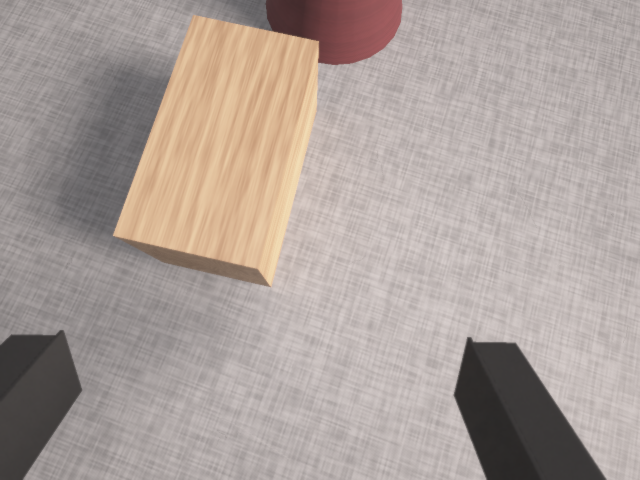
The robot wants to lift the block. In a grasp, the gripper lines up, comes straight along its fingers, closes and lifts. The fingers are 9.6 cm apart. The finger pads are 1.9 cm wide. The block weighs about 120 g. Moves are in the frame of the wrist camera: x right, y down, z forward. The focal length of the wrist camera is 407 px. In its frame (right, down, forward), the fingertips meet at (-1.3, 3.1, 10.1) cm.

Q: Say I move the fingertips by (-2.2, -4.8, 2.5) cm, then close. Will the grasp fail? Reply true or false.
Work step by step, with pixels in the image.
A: Open fingertips: (51, 180) and (360, 188)
Their height above the table: 5.5 cm
Way in: clear.
Between the pads: nothing. They close 0.3 cm short of it.
Answer: true

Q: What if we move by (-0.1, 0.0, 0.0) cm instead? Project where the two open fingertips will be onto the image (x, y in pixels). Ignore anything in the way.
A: (68, 361) and (454, 366)

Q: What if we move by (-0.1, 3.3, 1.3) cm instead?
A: (99, 464) and (442, 467)
